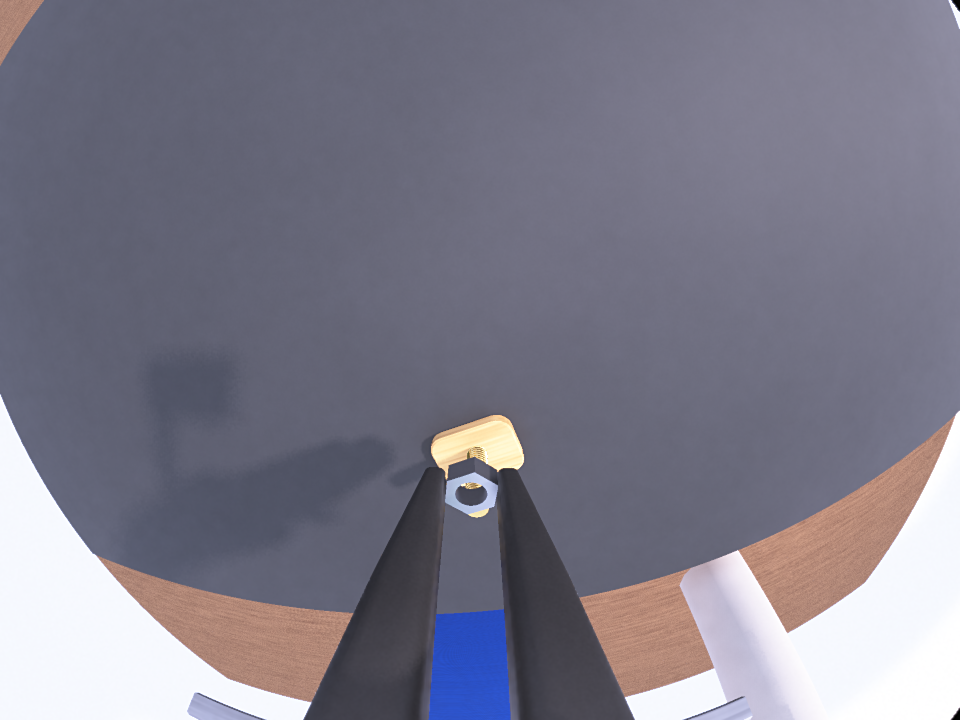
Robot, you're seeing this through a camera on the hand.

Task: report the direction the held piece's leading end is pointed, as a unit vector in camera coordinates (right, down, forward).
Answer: [0.00, -0.37, 0.93]

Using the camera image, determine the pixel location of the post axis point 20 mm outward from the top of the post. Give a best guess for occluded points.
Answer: x=476, y=548

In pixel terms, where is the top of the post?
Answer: x=476, y=509

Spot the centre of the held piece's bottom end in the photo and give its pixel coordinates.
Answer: x=471, y=477

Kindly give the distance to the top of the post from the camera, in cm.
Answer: 15.0 cm

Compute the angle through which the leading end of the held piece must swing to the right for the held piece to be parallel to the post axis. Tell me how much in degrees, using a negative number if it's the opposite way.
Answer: 1

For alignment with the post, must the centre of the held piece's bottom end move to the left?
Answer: No

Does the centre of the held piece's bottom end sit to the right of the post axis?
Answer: No

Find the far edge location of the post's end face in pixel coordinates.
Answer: x=476, y=517

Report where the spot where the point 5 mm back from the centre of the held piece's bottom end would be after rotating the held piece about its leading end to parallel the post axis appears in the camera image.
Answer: x=471, y=487

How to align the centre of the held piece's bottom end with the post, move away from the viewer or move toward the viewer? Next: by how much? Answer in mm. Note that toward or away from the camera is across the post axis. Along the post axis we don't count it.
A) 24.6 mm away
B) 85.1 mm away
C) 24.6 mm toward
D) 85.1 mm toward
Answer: A

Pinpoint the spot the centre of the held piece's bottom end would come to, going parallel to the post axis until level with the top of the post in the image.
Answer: x=471, y=460

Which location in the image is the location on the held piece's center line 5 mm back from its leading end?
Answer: x=471, y=487
